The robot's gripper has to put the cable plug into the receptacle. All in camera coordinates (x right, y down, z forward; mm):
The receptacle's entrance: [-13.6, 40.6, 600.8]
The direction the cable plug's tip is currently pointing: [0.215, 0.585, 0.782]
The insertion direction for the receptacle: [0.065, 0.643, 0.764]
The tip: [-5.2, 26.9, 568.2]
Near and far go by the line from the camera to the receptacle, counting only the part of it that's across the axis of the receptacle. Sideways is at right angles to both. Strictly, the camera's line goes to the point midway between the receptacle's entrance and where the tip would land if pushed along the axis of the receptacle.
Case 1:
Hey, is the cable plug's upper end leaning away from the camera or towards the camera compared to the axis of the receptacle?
Towards

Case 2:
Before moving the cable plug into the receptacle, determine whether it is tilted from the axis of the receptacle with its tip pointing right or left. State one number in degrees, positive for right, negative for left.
9

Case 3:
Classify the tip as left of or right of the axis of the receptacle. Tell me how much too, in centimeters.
Right, 0.93 cm

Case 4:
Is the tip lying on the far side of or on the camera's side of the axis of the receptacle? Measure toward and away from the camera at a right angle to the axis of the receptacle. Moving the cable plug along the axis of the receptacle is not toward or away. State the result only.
Camera's side
